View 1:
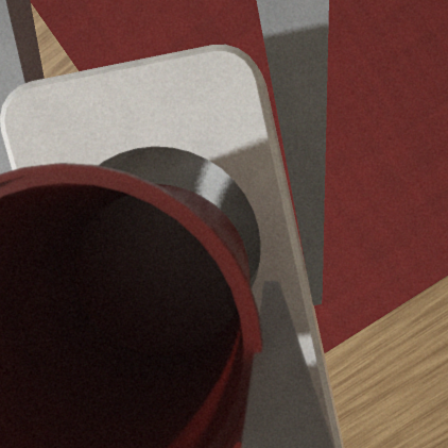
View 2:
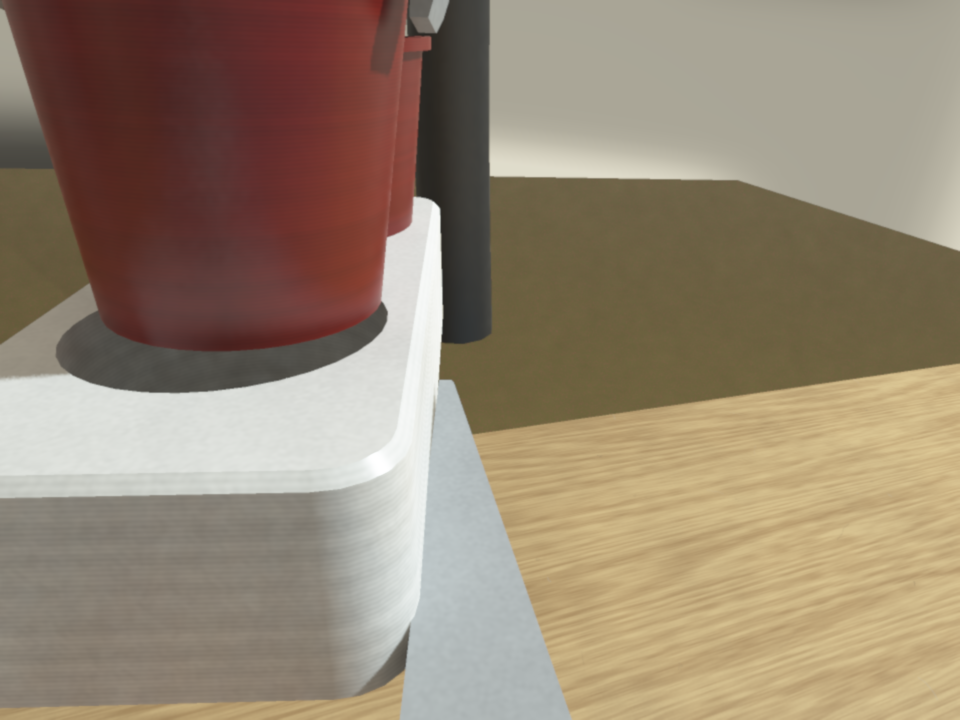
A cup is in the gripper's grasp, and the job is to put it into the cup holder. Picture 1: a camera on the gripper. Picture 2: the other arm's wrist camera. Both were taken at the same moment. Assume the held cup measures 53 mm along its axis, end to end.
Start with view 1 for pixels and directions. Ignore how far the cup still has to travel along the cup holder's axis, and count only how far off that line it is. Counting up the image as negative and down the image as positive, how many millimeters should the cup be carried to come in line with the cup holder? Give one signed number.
-4.9 mm
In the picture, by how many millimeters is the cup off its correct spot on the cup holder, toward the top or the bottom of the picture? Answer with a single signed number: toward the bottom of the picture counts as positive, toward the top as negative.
+4.9 mm
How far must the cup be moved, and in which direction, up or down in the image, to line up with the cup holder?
4.9 mm up
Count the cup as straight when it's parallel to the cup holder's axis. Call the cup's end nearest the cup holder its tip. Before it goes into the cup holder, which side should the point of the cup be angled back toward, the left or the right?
It should be angled back toward the left.
